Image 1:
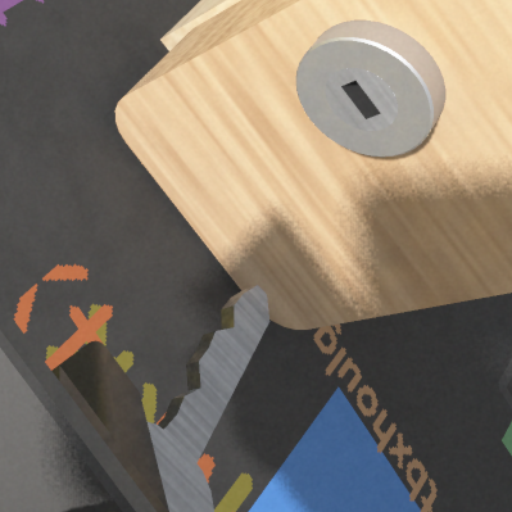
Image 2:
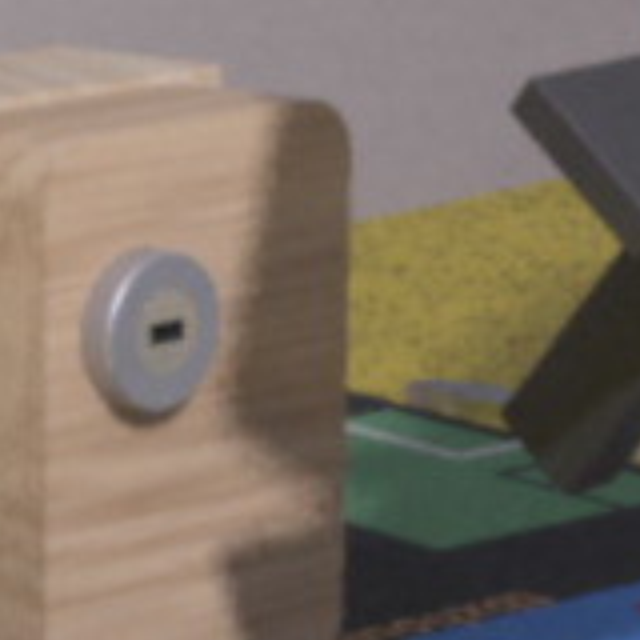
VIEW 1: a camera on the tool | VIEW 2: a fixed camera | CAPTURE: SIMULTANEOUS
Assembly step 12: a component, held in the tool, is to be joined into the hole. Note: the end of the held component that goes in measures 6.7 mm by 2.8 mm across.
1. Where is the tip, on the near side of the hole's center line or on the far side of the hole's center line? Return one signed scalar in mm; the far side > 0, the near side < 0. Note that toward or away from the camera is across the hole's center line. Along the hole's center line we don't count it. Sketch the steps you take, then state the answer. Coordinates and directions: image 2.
Image 2: tip at (409, 391), hole at (166, 332)
Image 1: tip at (255, 291), hole at (360, 99)
Let g be the gap along the axis, d the offset away from image 2's camera, and s the offset downward in image 2
s ≈ 1.3 mm
In image 2 it looks 34.8 mm out along the axis: 0.73 g + 0.68 d = 34.8
In image 1 it looks 4.0 mm across the axis (right is positive): 0.74 d - 0.67 s = 4.0
Solving: g = 41.5 mm, d = 6.6 mm
Answer: 6.6
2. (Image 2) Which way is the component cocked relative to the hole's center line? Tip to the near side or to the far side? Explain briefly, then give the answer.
Tip at (409, 391)
10 mm back along its center line: (469, 400)
If it were straight, that would be at (465, 403)
The difference has a component of 3.3 px to the far side
At about 4.59 px/mm, that's 3.3 / 4.59 = 0.7 mm
Its tail end leans asin(0.7 / 10) = 4° that way, so its tip points to the near side
Answer: near side
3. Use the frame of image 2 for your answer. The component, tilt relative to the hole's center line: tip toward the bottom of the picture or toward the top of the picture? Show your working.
Tip at (409, 391)
10 mm back along its center line: (469, 400)
If it were straight, that would be at (465, 403)
The difference has a component of 3.9 px toward the top of the picture
At about 7.24 px/mm, that's 3.9 / 7.24 = 0.5 mm
Its tail end leans asin(0.5 / 10) = 3° that way, so its tip points toward the bottom of the picture
Answer: down
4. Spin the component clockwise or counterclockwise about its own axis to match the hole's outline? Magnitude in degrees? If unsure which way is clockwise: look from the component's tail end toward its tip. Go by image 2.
clockwise, 3 degrees
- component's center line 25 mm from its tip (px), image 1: (181, 430)
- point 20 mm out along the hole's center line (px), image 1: (310, 168)
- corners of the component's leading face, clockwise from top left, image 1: (245, 289), (257, 284), (266, 294), (254, 298)
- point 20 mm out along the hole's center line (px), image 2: (266, 352)
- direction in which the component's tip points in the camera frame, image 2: [-0.66, -0.14, 0.74]
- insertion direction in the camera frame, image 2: [-0.59, -0.18, 0.78]
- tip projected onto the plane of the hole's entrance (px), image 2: (193, 346)
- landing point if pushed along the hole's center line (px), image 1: (367, 132)
